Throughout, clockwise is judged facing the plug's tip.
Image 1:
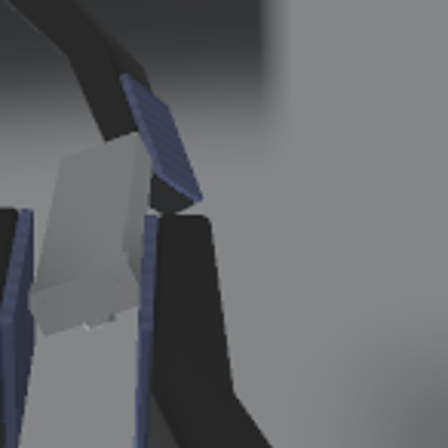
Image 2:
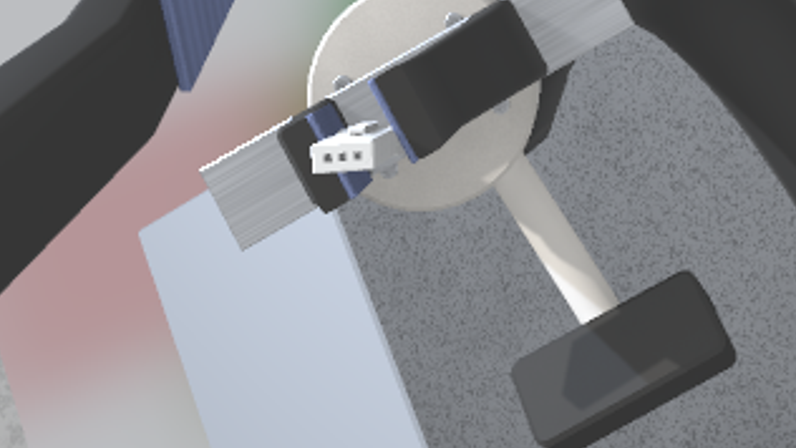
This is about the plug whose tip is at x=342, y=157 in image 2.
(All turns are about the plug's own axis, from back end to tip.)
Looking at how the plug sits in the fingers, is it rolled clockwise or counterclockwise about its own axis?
Clockwise
